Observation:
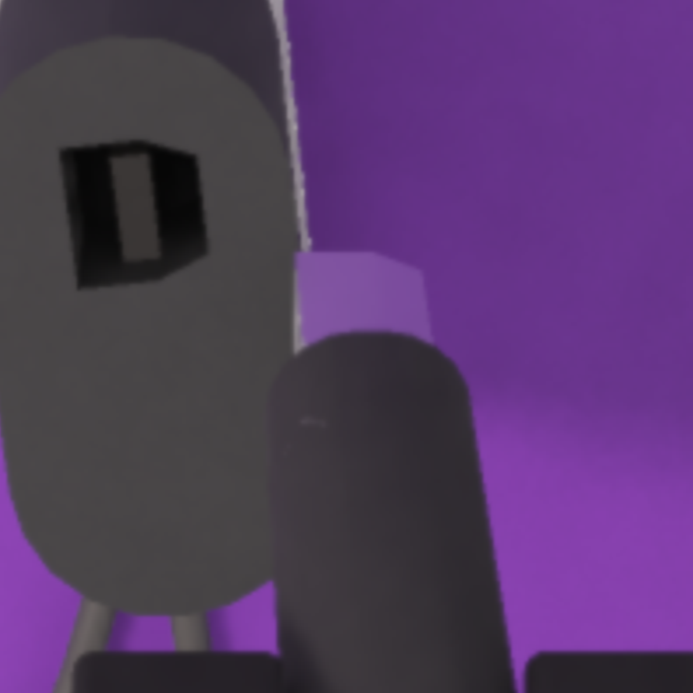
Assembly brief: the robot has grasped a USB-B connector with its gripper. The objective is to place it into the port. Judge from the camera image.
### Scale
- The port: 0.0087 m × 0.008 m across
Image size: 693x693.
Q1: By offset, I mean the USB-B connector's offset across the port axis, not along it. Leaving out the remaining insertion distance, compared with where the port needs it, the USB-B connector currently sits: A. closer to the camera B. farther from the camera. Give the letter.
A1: B

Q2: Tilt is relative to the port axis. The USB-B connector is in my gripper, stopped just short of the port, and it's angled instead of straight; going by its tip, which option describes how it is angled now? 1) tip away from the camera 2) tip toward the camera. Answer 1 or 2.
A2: 2

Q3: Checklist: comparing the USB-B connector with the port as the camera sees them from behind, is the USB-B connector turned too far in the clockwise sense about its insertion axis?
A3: Yes

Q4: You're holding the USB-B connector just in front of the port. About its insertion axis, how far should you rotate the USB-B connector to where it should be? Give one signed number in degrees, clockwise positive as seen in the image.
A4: -6.6°

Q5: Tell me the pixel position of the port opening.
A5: (135, 212)

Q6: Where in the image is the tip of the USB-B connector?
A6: (356, 312)

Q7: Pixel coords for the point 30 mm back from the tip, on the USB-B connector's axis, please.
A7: (385, 578)

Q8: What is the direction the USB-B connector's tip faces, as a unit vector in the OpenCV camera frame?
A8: [-0.02, -0.55, 0.83]

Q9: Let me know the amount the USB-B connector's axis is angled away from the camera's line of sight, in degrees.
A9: 26.8°

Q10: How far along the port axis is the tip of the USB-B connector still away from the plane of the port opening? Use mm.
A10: 5.7 mm

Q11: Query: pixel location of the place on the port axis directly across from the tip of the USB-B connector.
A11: (134, 243)

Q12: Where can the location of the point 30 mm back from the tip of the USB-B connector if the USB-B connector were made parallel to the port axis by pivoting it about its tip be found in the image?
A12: (383, 515)

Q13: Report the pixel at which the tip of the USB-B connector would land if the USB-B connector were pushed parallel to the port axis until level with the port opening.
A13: (352, 280)
